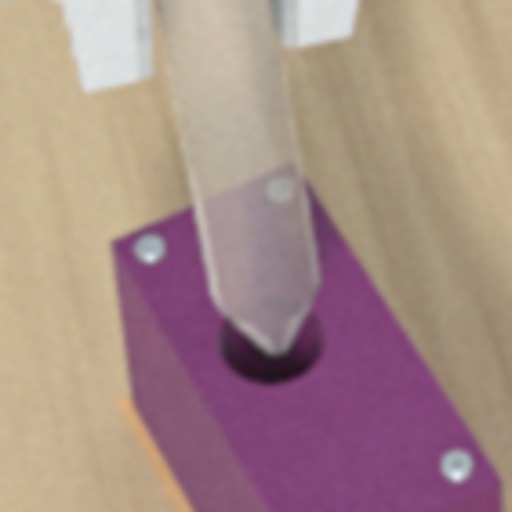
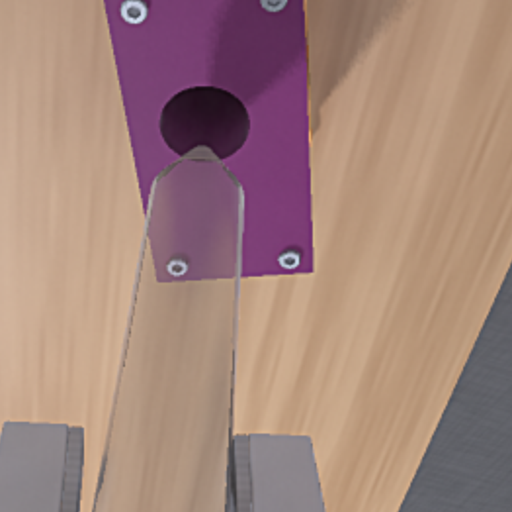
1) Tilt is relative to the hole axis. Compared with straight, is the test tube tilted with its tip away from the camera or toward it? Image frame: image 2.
It's tilted with its tip away from the camera.

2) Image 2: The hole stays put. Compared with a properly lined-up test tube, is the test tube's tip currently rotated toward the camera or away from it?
The tip is rotated 5° away from the camera.

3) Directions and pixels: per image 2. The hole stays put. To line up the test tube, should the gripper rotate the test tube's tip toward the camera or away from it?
Rotate the tip 5° toward the camera.

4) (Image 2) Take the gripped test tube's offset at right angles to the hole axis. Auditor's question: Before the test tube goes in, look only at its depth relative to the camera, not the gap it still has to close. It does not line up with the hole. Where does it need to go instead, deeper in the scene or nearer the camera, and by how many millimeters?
Nearer the camera, 4.0 mm

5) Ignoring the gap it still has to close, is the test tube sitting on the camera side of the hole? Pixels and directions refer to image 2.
No

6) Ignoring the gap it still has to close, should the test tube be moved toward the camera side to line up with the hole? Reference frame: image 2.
Yes

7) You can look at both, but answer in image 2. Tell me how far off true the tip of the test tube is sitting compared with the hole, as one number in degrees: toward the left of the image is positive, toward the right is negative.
-2°

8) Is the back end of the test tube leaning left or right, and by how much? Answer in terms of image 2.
Left, 2°
